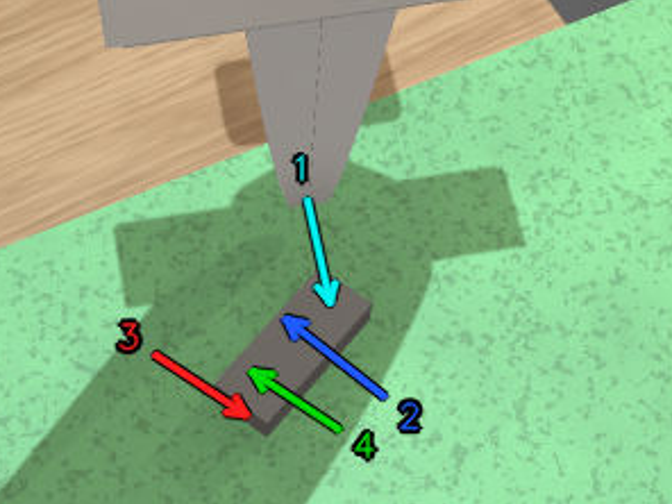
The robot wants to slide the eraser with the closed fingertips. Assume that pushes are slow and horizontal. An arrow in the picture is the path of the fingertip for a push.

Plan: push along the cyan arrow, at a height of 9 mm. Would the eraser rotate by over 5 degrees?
Yes.
